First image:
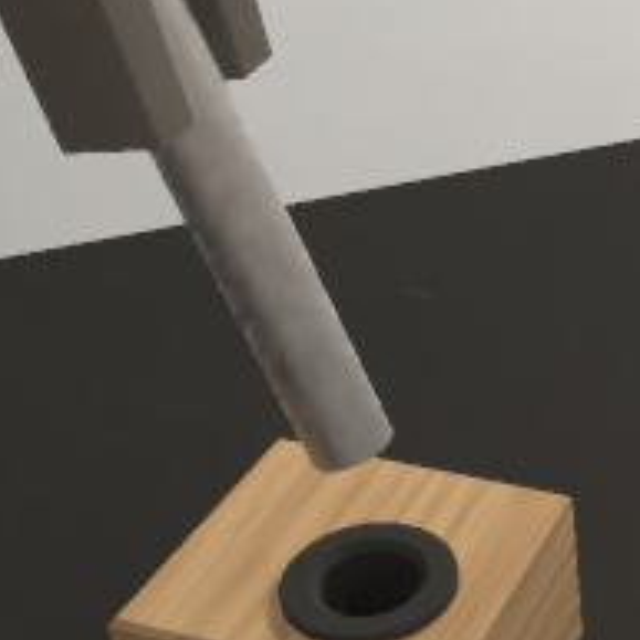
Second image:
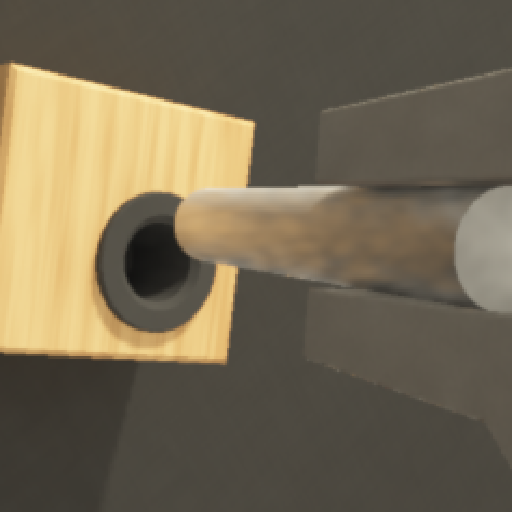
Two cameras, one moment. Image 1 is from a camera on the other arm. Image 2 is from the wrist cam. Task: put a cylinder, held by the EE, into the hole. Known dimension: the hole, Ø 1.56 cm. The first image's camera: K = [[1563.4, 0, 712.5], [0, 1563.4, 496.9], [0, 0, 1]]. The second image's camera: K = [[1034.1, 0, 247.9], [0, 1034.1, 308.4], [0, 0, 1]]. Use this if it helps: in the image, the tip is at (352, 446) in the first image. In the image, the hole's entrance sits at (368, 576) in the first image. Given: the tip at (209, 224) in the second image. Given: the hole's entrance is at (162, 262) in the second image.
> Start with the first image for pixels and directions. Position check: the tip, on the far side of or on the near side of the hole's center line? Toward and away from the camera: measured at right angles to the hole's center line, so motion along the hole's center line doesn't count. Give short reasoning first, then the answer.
The first image: tip at (352, 446), hole at (368, 576)
The second image: tip at (209, 224), hole at (162, 262)
Let g be the gap along the axis, d the offset away from the first image's camera, and s the offset to the right in the first image
s ≈ 1.1 mm
In the first image it looks 19.7 mm out along the axis: 0.77 g + 0.64 d = 19.7
In the second image it looks 7.5 mm out along the axis: 0.57 g - 0.46 d + 0.69 s = 7.5
Solving: g = 18.6 mm, d = 8.4 mm
=> far side
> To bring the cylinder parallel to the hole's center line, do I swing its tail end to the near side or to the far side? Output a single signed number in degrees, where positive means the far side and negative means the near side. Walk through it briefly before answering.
If it were straight, the cylinder would be seen about 55° from end-on
It's seen about 63° from end-on
Its tail end leans 63 - 55 = 8° to the far side, so its tip points to the near side
=> -8
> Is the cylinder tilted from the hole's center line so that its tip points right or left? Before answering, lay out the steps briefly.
Tip at (352, 446)
50 mm back along its center line: (200, 144)
If it were straight, that would be at (296, 139)
The difference has a component of 96.2 px left
At about 7.8 px/mm, that's 96.2 / 7.8 = 12.3 mm
Its tail end leans asin(12.3 / 50) = 14° that way, so its tip points right
=> right
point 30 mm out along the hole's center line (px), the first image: (339, 417)
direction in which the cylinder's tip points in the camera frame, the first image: [0.28, 0.79, 0.55]
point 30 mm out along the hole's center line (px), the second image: (261, 273)
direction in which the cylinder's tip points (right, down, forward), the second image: [-0.39, -0.10, 0.92]
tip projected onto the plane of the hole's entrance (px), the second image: (150, 221)
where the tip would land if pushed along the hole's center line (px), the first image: (369, 541)
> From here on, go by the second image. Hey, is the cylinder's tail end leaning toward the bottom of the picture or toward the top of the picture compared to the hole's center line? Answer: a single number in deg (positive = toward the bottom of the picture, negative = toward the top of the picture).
1
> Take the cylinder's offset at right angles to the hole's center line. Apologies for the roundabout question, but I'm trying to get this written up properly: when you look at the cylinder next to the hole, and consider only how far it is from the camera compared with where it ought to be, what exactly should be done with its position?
Move it farther from the camera
